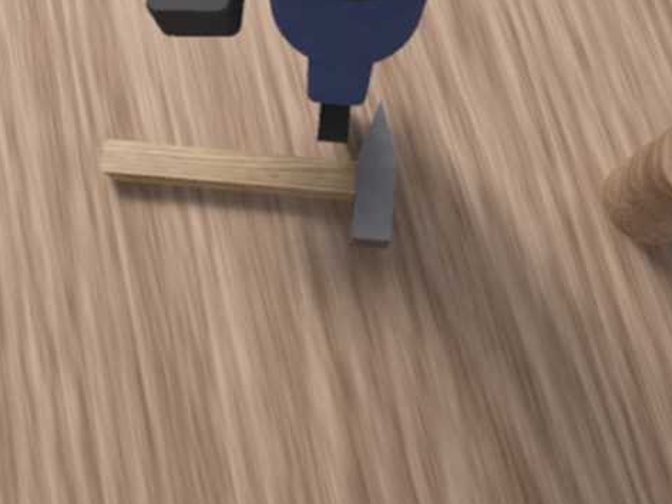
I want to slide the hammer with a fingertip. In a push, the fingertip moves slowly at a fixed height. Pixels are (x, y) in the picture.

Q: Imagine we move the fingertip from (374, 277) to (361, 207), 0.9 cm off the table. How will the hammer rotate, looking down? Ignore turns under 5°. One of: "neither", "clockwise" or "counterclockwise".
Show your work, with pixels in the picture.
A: In the picture, it goes mostly up.
The center of mass is at (358, 185).
The push's line passes through the center of mass.
Pushing up, through the center of mass, slides it with almost no turn.
Answer: neither
